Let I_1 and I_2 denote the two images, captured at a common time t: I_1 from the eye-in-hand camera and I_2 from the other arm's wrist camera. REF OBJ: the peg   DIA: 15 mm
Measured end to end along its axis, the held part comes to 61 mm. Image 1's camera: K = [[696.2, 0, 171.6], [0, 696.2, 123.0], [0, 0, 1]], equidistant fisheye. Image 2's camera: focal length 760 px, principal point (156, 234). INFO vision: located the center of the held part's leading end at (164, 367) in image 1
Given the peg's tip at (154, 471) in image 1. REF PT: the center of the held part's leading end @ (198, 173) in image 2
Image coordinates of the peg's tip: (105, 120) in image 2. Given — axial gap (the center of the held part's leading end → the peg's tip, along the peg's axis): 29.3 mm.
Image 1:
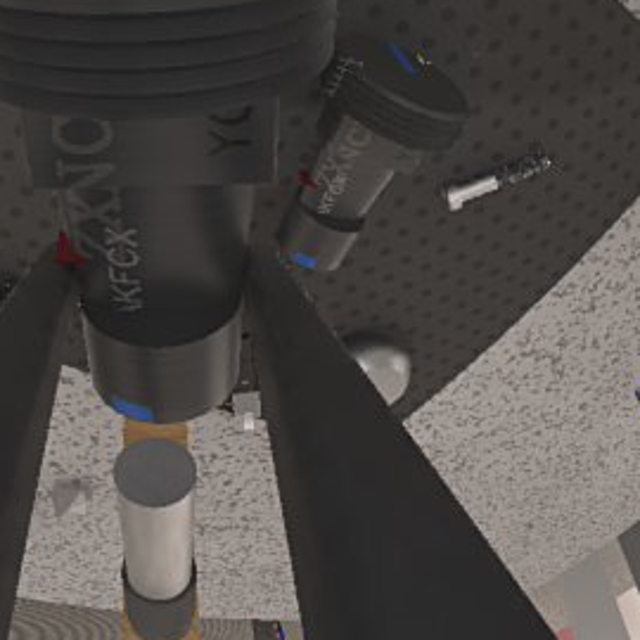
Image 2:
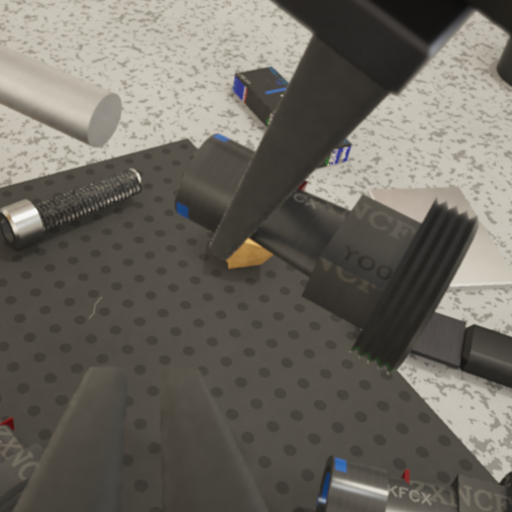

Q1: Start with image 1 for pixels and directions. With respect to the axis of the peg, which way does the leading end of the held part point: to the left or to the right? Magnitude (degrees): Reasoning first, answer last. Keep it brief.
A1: Leading end at (164, 367)
50 mm back along its center line: (148, 44)
If it were straight, that would be at (161, 62)
The difference has a component of 13.2 px to the left
At about 9.52 px/mm, that's 13.2 / 9.52 = 1.4 mm
Its back end leans asin(1.4 / 50) = 2° that way, so its leading end points to the right
So: 2° right
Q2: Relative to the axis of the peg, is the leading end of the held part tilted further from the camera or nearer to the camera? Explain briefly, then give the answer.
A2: Leading end at (164, 367)
50 mm back along its center line: (148, 44)
If it were straight, that would be at (161, 62)
The difference has a component of 19.9 px further from the camera
At about 4.29 px/mm, that's 19.9 / 4.29 = 4.6 mm
Its back end leans asin(4.6 / 50) = 5° that way, so its leading end points nearer to the camera
So: nearer
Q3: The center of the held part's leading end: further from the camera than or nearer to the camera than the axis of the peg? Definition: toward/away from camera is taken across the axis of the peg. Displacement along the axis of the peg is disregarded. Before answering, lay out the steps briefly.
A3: Image 1: leading end at (164, 367), peg at (154, 471)
Image 2: leading end at (198, 173), peg at (105, 120)
Let g be the gap along the axis, d the offset away from image 1's camera, and s the offset to the right in image 1
s ≈ 2.0 mm
In image 1 it looks 15.4 mm out along the axis: 0.48 g + 0.88 d - 0.01 s = 15.4
In image 2 it looks 25.5 mm out along the axis: 0.88 g + 0.31 d - 0.37 s = 25.5
Solving: g = 29.3 mm, d = 1.6 mm
So: further
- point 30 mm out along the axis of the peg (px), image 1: (151, 373)
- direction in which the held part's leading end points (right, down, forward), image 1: [0.03, 0.89, 0.46]
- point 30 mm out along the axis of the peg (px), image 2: (205, 165)
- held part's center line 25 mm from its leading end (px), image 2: (289, 221)
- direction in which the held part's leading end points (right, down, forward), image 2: [-0.84, -0.47, 0.28]
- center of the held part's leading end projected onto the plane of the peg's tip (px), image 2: (100, 129)
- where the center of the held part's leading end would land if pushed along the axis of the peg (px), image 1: (166, 464)
